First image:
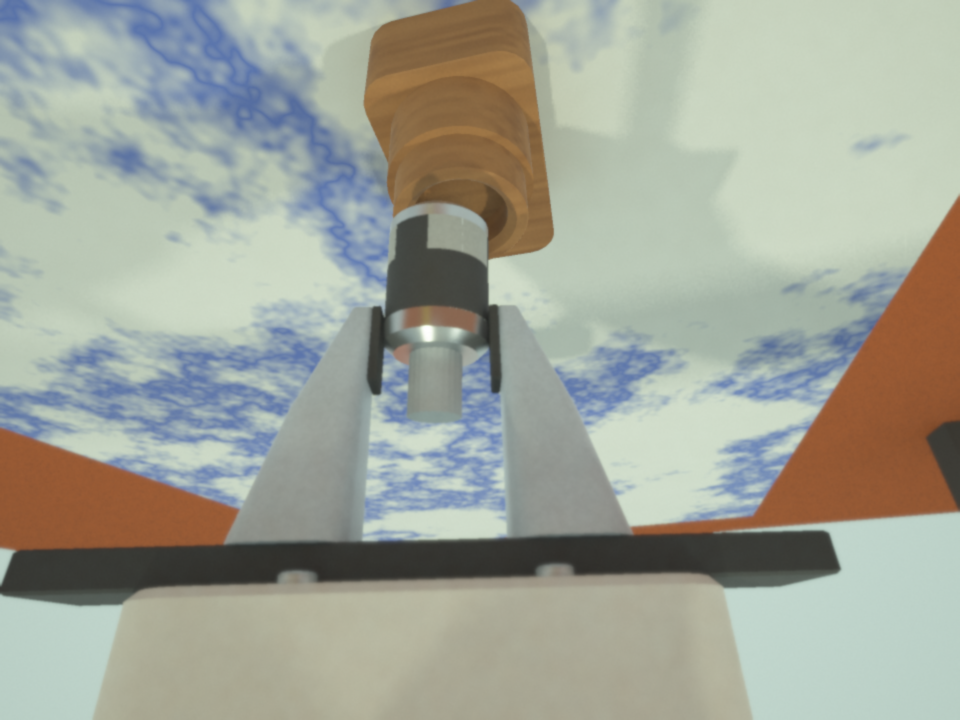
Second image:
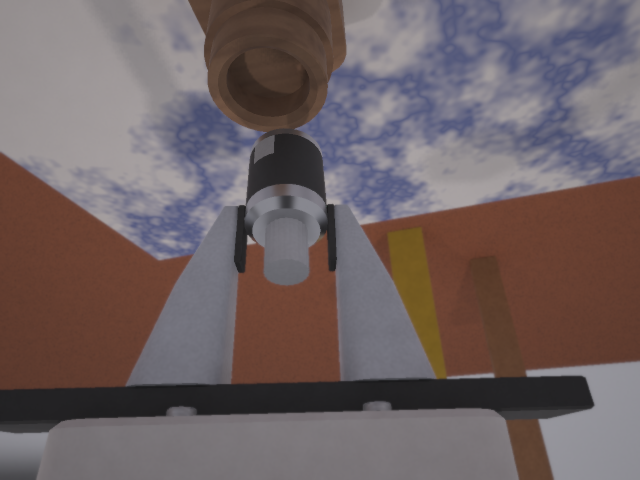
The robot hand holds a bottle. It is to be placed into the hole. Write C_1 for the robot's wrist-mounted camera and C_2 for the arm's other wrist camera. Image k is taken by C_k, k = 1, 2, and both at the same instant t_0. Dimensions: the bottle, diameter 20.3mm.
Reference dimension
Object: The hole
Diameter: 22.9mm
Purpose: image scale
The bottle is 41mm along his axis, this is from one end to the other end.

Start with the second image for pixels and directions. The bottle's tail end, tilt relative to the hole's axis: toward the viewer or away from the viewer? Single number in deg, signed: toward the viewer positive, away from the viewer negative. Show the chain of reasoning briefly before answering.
Leading end at (286, 154)
30 mm back along its center line: (286, 233)
If it were straight, that would be at (285, 246)
The difference has a component of 10.8 px toward the viewer
At about 2.01 px/mm, that's 10.8 / 2.01 = 5.4 mm
Its tail end leans asin(5.4 / 30) = 10° that way, so its leading end points away from the viewer
So: +10

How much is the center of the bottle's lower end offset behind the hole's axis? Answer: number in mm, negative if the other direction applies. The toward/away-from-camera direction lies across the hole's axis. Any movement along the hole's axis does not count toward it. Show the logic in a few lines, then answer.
The second image: leading end at (286, 154), hole at (268, 90)
The first image: leading end at (439, 223), hole at (461, 222)
Let g be the gap along the axis, d the offset away from the second image's camera, and s the offset to the right in the second image
s ≈ 5.6 mm
In the second image it looks 16.6 mm out along the axis: 0.65 g + 0.76 d - 0.03 s = 16.6
In the first image it looks 0.3 mm out along the axis: 0.73 g - 0.69 d - 0.06 s = 0.3
Solving: g = 12.0 mm, d = 11.8 mm
So: +11.8

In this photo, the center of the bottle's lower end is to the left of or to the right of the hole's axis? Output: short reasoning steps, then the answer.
Leading end at (286, 154), hole at (268, 90)
Gap along the axis ≈ 12.0 mm
Pushed straight in, it lands at (287, 123)
Its miss has a component of 19.6 px to the right
Scale that way ≈ 3.51 px/mm
Offset = 19.6 / 3.51 = 5.6 mm
So: right
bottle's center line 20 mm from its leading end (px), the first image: (437, 311)
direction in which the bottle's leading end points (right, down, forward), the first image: [0.00, -0.95, 0.32]
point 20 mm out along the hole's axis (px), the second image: (265, 146)
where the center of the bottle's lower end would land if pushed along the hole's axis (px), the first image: (440, 183)
